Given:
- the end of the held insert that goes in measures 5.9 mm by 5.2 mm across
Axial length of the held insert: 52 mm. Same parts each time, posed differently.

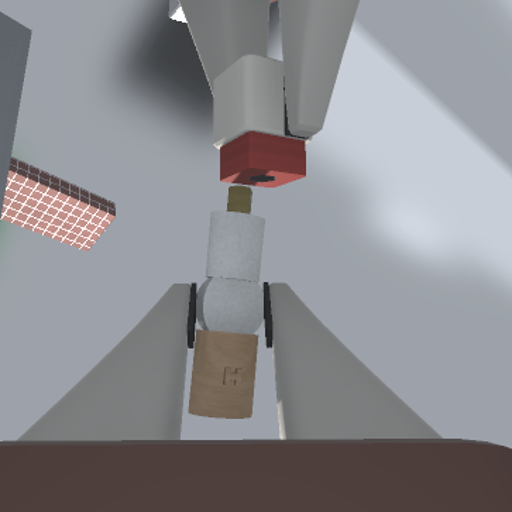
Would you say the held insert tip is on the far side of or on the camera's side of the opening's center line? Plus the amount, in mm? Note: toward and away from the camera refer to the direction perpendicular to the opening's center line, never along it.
Far side, 7.7 mm
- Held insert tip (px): (240, 188)
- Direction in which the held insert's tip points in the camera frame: [0.09, -0.99, 0.14]

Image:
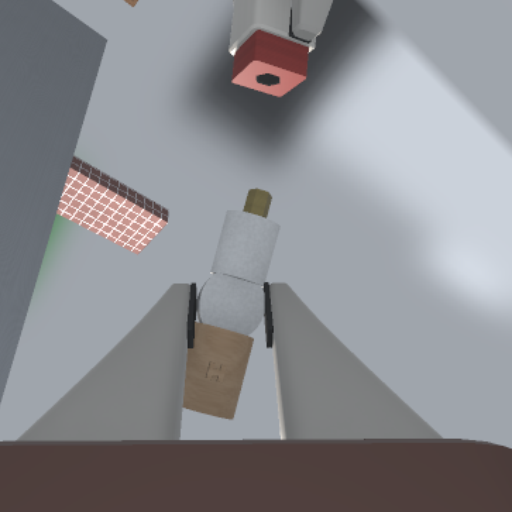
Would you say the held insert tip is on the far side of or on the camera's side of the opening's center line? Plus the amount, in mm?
Camera's side, 1.9 mm
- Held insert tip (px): (260, 193)
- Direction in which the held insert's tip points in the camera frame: [0.26, -0.94, 0.20]
